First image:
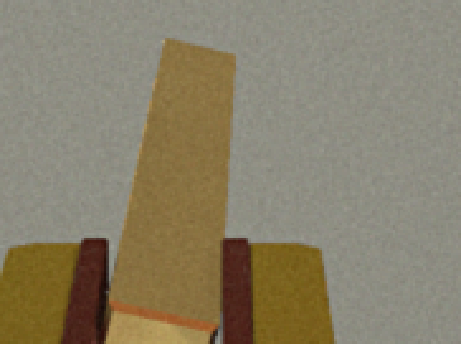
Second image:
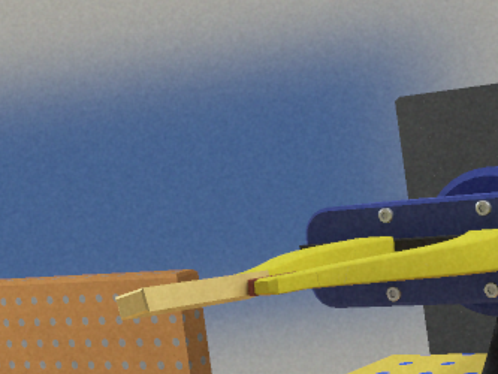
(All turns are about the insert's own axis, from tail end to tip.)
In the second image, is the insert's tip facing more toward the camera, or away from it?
Toward
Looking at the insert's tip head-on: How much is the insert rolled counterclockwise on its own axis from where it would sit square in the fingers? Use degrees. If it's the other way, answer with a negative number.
13.5
